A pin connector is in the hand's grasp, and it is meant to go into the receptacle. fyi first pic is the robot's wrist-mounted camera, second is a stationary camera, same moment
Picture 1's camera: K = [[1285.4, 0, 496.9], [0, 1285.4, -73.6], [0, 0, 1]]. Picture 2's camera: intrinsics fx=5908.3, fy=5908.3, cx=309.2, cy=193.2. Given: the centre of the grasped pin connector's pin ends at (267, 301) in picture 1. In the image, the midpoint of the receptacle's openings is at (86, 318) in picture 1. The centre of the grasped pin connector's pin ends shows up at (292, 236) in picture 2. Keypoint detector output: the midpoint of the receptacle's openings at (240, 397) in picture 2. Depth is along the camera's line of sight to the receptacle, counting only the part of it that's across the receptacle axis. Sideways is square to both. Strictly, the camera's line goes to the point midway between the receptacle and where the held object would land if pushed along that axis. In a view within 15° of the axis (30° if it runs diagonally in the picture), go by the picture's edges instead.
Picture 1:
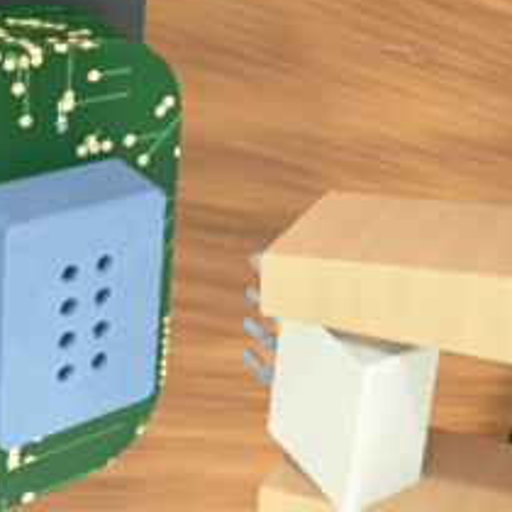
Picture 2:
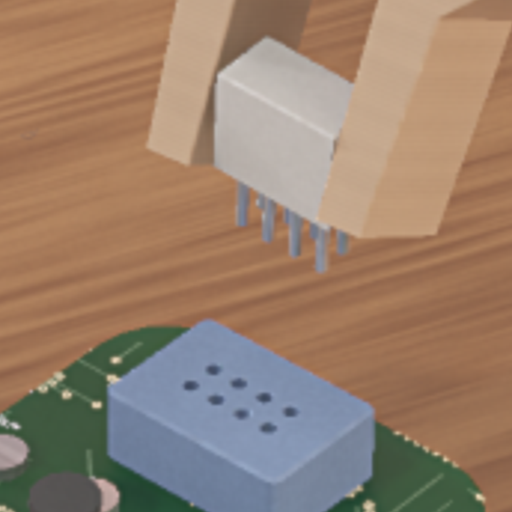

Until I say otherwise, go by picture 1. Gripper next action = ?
Swing the pin connector's tail end 6° toward the top of the picture, pivoting on its tip. Move the pin connector 11.5 mm toward the bottom of the picture and 5.7 mm toward the viewer. Then slide it straight in.
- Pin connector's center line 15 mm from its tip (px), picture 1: (356, 390)
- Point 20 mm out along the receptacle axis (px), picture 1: (199, 422)
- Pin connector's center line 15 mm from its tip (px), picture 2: (297, 127)
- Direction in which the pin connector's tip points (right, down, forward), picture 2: [-0.04, 0.74, 0.67]
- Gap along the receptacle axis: 11.8 mm
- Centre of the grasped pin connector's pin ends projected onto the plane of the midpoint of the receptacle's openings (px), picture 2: (291, 326)
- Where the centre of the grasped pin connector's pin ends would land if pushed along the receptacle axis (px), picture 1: (200, 251)
